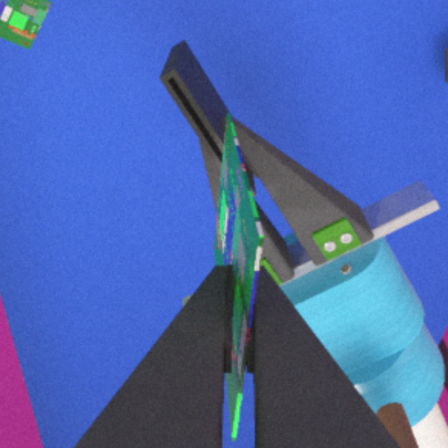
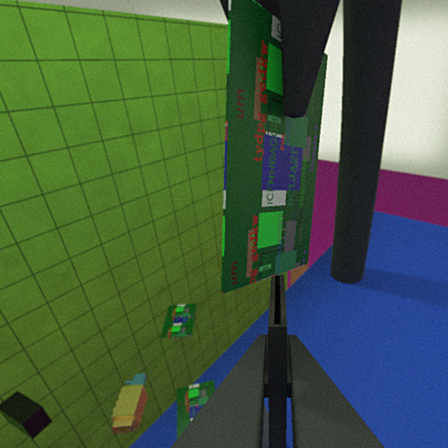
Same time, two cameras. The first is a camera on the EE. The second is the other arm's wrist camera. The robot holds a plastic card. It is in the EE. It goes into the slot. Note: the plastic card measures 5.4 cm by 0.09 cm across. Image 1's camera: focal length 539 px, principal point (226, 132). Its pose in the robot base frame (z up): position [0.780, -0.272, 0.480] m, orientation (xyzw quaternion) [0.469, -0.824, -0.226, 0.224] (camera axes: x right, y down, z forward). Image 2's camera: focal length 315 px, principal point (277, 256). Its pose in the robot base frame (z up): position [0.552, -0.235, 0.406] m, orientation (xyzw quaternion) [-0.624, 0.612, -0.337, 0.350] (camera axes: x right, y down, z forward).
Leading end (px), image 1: (221, 182)
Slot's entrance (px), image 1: (209, 139)
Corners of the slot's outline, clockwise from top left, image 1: (167, 80), (173, 76), (248, 193), (243, 196)
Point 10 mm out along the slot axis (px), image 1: (209, 149)
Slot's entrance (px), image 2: (277, 295)
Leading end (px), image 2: (271, 276)
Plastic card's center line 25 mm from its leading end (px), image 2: (276, 213)
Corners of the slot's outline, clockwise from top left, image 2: (275, 276), (280, 276), (281, 324), (274, 324)
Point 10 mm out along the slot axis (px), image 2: (277, 274)
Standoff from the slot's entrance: 13.0 mm
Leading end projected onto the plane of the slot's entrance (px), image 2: (271, 306)
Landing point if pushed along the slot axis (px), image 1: (221, 167)

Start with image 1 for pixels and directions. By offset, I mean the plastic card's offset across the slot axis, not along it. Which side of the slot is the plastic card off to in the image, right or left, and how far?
Right, 4.6 mm

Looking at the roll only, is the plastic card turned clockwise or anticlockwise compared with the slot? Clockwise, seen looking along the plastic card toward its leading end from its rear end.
Clockwise

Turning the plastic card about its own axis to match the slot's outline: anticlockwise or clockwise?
Anticlockwise

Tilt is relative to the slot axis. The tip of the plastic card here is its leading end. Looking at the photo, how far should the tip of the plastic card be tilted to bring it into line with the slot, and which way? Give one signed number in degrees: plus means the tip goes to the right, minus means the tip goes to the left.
4°

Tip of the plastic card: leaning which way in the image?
Left

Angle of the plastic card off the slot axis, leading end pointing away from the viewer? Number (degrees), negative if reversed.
2

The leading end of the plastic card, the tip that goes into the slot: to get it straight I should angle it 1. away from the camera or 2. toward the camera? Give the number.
2

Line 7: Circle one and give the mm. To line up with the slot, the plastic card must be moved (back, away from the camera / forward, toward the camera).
Forward, toward the camera, 11.7 mm

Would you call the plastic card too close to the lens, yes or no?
No

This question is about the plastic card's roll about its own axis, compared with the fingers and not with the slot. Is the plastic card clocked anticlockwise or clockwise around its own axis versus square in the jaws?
Clockwise
